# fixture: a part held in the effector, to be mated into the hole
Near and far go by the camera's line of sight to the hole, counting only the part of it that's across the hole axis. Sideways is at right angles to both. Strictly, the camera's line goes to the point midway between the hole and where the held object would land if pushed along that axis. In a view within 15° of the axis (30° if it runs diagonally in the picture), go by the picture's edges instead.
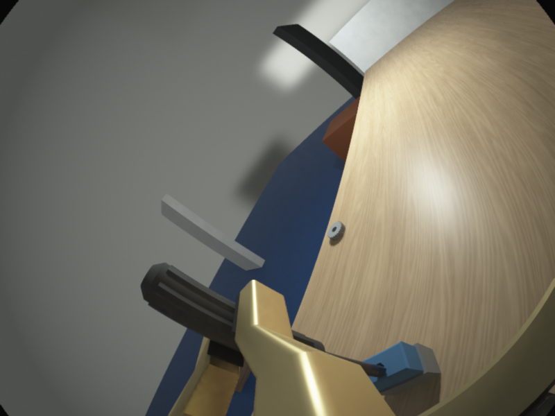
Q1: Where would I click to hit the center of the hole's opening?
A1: [378, 368]
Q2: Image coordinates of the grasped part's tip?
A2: [381, 371]
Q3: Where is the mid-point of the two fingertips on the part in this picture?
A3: [241, 315]
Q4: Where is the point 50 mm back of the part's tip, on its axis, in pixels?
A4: [329, 360]
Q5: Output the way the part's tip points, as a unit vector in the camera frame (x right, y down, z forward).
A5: [0.78, 0.57, 0.26]
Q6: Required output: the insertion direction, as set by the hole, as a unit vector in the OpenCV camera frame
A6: [0.78, 0.57, 0.26]
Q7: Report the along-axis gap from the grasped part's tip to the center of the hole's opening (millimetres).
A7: 2 mm
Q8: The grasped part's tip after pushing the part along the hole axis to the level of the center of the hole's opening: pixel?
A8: [382, 372]
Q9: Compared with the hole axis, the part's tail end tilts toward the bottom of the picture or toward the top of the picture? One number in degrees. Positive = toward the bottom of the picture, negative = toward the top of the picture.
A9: 0
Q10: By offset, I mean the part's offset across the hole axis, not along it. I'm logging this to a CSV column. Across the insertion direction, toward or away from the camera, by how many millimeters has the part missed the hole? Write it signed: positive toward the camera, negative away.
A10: 4
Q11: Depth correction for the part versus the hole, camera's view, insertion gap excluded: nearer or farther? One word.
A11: farther
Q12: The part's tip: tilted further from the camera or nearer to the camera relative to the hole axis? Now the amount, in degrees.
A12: 0 deg
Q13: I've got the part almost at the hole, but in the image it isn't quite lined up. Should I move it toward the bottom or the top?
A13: top
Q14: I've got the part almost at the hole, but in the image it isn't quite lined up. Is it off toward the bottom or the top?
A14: bottom
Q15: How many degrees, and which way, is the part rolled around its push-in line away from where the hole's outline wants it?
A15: 10° counterclockwise.
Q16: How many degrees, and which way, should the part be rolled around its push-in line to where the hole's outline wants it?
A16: 10° clockwise.
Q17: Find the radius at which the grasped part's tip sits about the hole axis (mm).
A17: 4 mm
